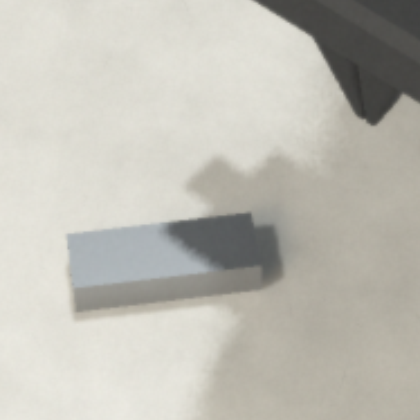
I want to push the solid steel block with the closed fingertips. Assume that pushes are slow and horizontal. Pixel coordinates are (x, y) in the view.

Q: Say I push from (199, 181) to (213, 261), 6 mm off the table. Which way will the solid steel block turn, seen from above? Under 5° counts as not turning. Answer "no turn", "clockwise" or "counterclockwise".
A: clockwise
